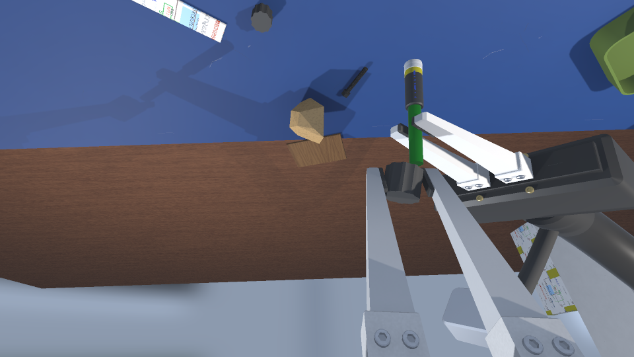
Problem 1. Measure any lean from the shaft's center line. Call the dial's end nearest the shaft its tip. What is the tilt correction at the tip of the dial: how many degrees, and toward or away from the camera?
3° toward the camera
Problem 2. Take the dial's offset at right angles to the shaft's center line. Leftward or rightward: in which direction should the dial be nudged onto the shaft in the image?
Rightward
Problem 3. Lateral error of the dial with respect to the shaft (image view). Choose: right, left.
Left
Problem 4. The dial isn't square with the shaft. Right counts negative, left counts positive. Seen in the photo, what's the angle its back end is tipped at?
8°
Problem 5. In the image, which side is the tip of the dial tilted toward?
Right
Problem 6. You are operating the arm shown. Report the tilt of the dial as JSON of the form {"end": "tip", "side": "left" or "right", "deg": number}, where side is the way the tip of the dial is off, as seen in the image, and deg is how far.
{"end": "tip", "side": "right", "deg": 8}
